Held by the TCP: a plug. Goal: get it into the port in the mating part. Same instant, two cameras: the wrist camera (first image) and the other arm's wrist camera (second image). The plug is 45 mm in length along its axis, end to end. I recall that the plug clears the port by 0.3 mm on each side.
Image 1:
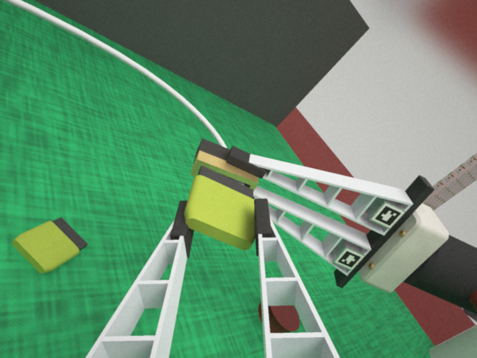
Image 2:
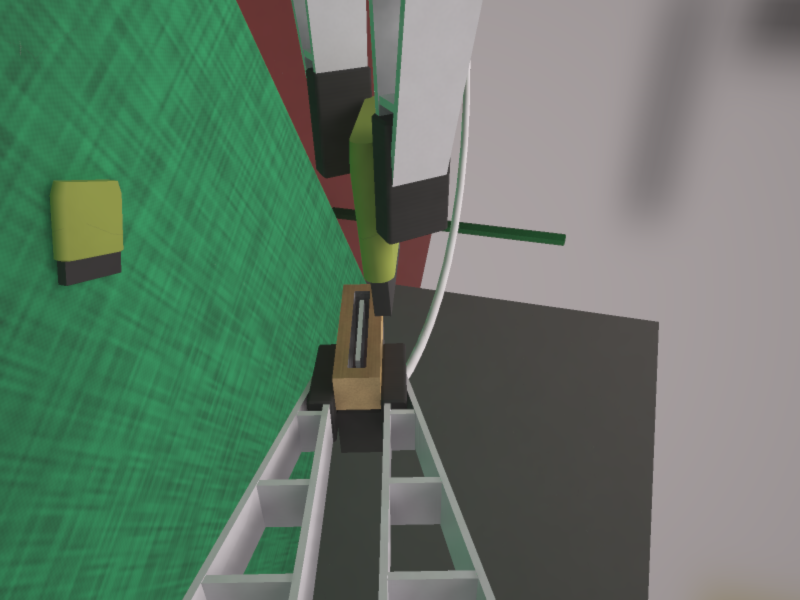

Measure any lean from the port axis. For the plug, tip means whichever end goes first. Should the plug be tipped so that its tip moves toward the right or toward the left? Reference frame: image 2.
Its tip should move toward the left.
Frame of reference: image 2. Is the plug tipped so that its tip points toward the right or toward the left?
Its tip points toward the right.
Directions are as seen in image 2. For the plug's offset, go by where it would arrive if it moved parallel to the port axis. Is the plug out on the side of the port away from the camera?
Yes
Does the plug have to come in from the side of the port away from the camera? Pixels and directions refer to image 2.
Yes
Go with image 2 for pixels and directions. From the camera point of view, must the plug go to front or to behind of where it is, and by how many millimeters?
To front, 1 mm
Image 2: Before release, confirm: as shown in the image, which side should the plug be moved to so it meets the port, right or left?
Left
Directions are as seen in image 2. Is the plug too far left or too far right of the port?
right
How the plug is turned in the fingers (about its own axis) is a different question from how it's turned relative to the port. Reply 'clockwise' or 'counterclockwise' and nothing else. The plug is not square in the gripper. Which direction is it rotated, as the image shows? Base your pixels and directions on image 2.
clockwise
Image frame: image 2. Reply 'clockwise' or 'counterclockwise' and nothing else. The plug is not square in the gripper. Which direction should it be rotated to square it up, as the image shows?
counterclockwise
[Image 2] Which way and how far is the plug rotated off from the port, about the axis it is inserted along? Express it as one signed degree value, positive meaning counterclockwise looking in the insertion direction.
-4°
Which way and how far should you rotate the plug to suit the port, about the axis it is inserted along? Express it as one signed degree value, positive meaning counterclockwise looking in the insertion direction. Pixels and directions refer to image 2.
+4°
